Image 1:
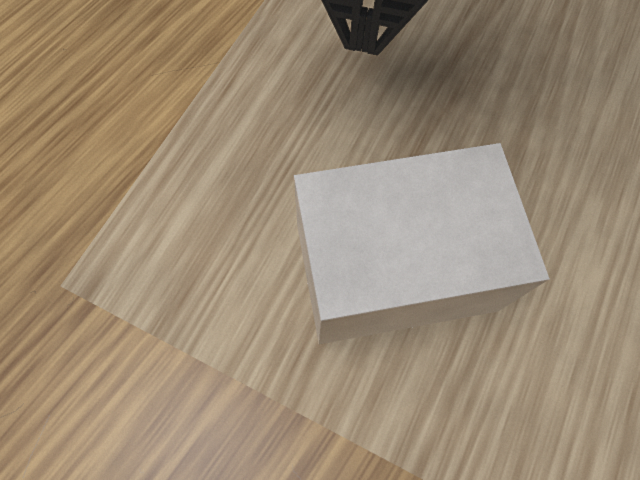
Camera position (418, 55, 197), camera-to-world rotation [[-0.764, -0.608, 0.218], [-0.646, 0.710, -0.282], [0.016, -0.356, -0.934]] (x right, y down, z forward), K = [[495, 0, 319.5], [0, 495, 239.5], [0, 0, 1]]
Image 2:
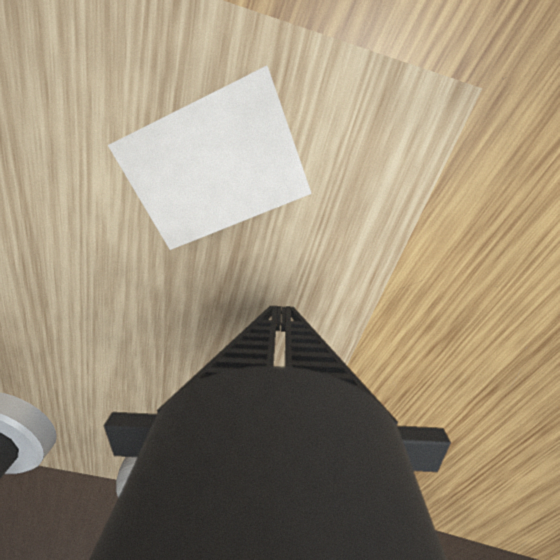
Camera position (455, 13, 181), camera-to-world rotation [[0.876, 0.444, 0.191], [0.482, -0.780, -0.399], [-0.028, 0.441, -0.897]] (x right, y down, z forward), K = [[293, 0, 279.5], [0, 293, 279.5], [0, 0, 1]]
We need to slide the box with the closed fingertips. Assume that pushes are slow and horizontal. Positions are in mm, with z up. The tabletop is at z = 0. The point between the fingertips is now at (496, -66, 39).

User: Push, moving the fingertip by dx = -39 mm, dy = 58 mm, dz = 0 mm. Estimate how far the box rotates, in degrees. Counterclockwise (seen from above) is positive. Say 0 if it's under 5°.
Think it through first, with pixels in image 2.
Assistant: The push goes from (281, 309) to (269, 181).
In image 2, it goes mostly up.
The center of mass is at (222, 165). Projected to the push's height, it's at (216, 168).
The push's line passes right of the center of mass.
Pushing up, right of the center of mass, turns it counterclockwise.
Answer: 19

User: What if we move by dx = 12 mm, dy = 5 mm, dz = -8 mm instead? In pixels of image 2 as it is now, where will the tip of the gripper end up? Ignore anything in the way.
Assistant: (304, 304)

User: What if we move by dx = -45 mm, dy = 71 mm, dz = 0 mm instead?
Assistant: (269, 148)

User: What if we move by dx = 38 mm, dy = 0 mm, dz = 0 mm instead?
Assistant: (337, 336)

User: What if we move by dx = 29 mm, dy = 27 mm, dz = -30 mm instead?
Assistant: (342, 273)

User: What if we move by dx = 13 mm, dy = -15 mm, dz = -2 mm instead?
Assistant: (288, 335)

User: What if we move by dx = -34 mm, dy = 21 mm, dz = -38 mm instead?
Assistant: (251, 230)

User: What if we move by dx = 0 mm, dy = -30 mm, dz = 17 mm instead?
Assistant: (255, 364)

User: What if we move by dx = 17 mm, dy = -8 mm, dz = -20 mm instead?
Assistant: (298, 313)
